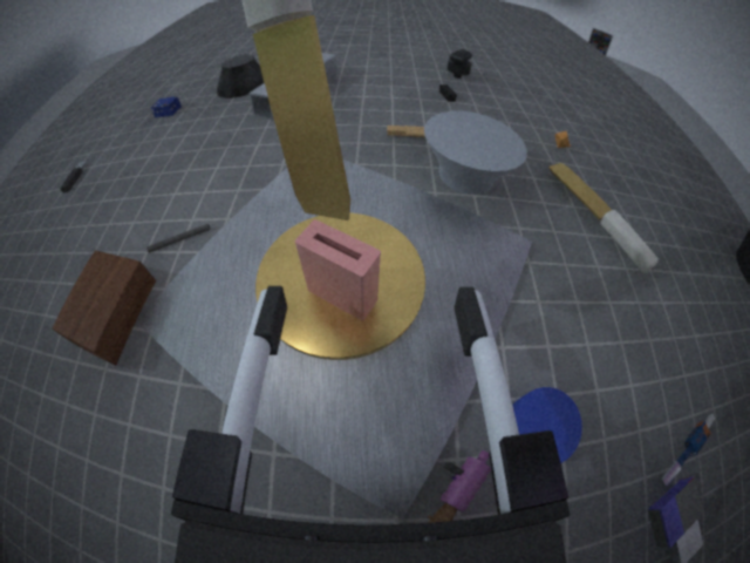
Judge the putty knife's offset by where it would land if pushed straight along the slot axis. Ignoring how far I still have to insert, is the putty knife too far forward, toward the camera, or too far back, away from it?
It's too far forward.
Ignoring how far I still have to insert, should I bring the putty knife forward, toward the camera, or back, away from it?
I should bring it back.
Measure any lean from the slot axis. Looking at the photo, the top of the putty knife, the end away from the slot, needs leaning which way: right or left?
right
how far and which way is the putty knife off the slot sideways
3 mm left
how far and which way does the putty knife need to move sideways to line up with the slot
3 mm right
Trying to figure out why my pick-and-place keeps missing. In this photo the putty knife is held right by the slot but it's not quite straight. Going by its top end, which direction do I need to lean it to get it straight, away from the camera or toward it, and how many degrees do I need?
Toward the camera, 18°
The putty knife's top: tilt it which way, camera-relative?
Toward the camera.
